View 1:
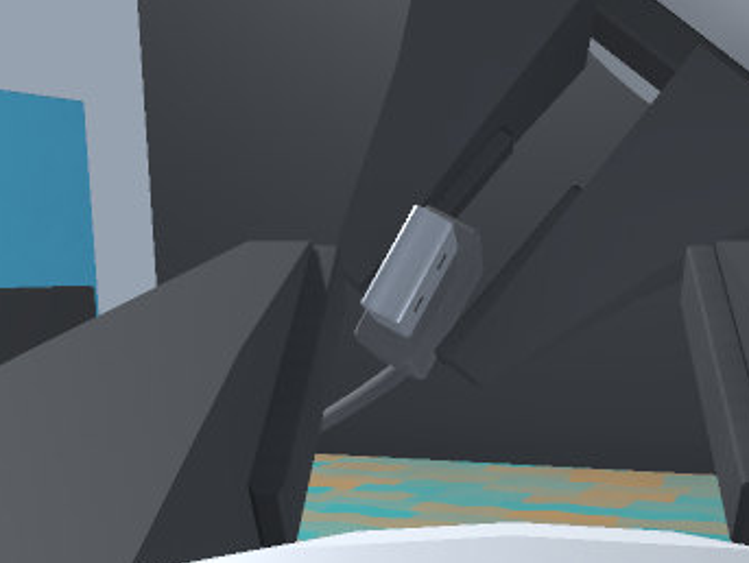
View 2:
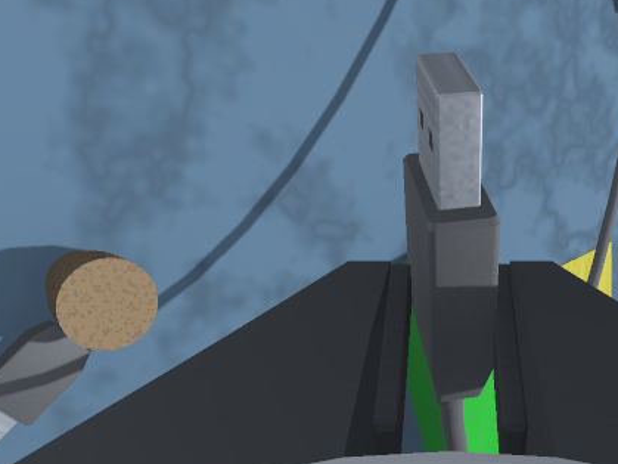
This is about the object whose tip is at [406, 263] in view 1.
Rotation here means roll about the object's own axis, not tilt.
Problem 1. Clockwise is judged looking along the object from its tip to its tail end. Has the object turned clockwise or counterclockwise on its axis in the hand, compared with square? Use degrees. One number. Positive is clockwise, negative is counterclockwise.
-12
